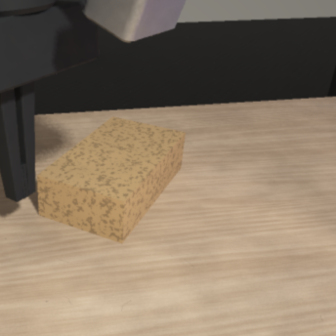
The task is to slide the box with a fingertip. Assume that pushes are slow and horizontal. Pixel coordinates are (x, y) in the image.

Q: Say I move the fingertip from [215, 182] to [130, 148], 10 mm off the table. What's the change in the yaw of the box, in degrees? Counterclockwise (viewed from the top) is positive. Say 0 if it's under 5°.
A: 37
